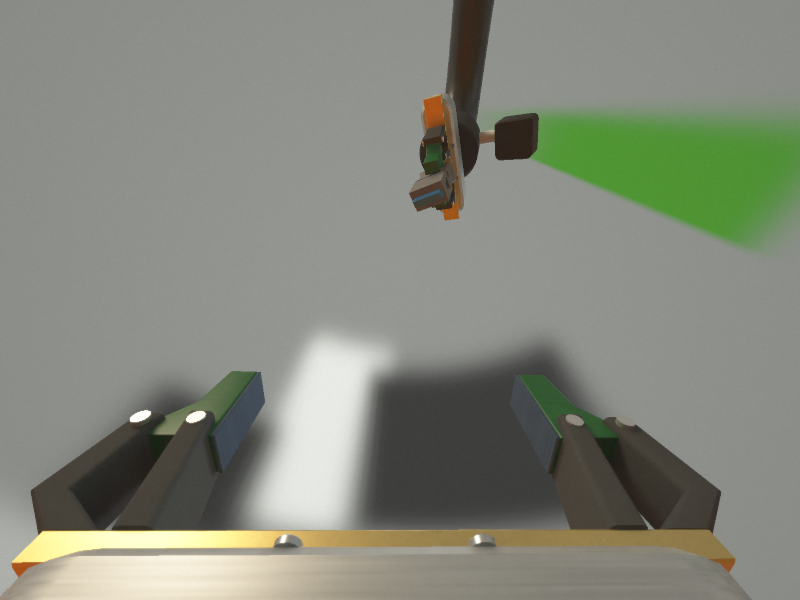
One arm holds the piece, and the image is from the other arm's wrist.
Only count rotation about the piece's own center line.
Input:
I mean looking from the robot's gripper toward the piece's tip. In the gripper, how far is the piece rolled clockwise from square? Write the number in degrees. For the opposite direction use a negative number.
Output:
12
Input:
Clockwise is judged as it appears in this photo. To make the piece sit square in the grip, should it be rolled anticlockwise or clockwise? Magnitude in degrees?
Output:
Clockwise, 12 degrees
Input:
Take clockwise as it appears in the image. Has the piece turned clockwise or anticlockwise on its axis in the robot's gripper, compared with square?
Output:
Anticlockwise
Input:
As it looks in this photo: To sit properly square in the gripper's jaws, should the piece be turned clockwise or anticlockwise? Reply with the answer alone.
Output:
Clockwise
